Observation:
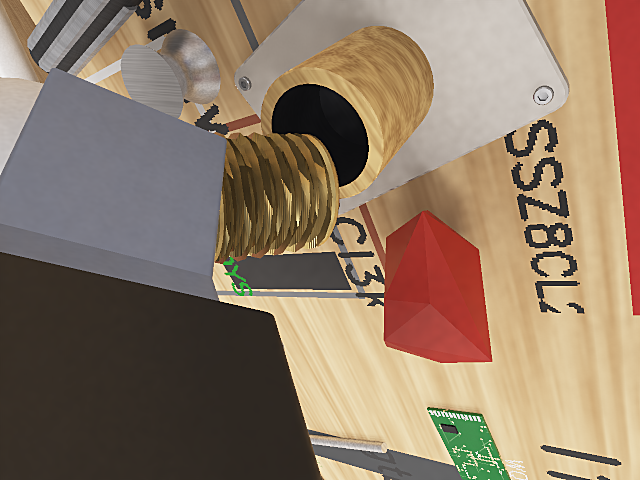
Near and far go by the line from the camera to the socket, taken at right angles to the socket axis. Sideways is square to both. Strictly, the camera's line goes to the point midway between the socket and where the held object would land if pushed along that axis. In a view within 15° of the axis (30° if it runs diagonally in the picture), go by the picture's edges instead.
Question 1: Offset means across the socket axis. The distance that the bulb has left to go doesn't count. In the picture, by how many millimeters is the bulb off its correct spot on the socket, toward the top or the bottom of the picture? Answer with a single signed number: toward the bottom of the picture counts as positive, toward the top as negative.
+7.4 mm
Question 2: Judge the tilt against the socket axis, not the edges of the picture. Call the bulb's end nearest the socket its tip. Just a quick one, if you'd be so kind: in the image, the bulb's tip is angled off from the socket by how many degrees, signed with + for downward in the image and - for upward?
+33.4°
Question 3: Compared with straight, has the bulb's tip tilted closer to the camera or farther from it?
Closer to the camera.
